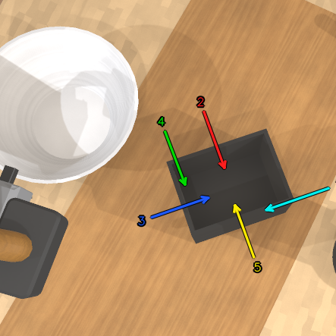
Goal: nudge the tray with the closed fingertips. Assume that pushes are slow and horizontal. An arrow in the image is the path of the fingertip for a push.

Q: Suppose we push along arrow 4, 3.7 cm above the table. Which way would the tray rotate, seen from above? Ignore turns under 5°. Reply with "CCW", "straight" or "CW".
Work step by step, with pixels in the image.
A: The push goes from (164, 131) to (185, 184).
In the image, it goes mostly down.
The center of mass is at (229, 190).
The push's line passes left of the center of mass.
Pushing down, left of the center of mass, turns it counterclockwise.
Answer: CCW
